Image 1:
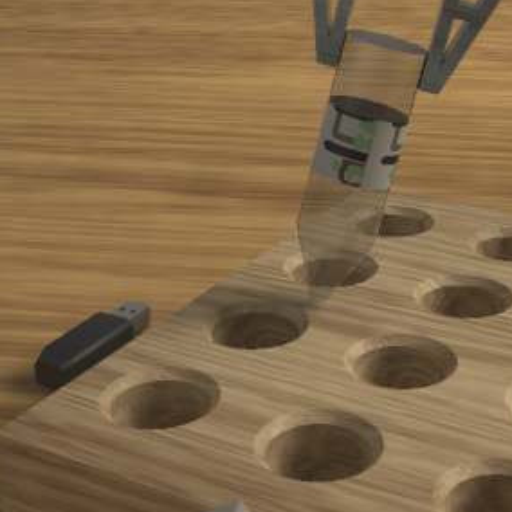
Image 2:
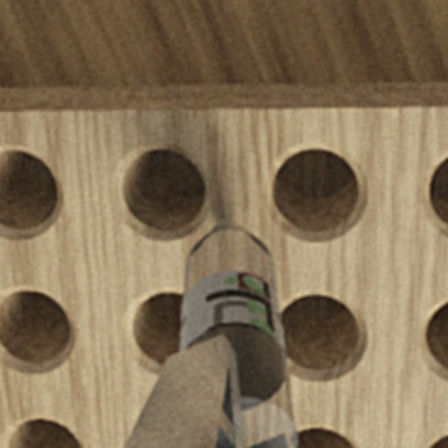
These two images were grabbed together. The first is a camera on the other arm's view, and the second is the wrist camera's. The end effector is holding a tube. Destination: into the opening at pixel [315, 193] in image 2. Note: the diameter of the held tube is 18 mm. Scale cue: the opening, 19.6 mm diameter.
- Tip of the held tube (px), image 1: [318, 296]
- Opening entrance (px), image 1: [330, 266]
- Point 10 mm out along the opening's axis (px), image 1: [330, 229]
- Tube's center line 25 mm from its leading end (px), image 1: [345, 195]
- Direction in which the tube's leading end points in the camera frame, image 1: [-0.24, 0.92, 0.30]
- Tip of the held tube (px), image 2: [228, 226]
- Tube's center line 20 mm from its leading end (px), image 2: [229, 279]
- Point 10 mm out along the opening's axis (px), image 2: [314, 207]
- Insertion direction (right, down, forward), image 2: [0.09, -0.20, 0.98]
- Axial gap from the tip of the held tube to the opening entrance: 1.8 mm
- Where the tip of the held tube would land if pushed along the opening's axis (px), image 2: [229, 223]
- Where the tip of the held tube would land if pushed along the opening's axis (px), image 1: [318, 304]
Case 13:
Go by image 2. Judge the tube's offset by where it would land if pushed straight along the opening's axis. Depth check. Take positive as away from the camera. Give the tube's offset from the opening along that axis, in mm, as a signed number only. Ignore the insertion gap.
+12.2
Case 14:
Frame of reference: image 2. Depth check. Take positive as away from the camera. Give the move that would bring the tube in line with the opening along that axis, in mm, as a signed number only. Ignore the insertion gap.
-12.2
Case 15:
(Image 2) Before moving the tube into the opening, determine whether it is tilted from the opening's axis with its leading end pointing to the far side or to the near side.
Near side
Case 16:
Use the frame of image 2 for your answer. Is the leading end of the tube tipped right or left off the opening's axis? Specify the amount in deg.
11.4° left
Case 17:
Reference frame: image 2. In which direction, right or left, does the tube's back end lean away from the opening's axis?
Right
